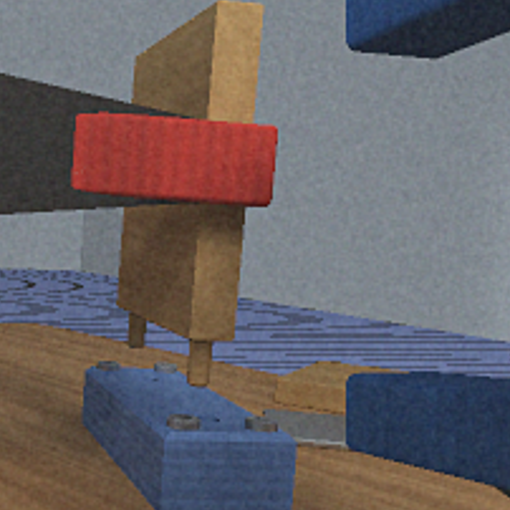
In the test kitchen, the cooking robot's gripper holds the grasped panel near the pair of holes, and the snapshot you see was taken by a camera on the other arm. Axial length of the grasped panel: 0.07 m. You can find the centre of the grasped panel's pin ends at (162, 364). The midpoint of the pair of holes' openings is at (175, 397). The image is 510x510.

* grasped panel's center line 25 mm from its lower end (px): (172, 249)
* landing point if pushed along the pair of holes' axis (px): (159, 413)

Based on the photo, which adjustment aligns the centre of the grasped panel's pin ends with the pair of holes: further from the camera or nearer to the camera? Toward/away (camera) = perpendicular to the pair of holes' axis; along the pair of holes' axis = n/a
further

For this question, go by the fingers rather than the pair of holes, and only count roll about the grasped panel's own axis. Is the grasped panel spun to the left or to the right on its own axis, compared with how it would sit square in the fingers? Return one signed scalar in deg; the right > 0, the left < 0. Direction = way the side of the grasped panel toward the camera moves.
0
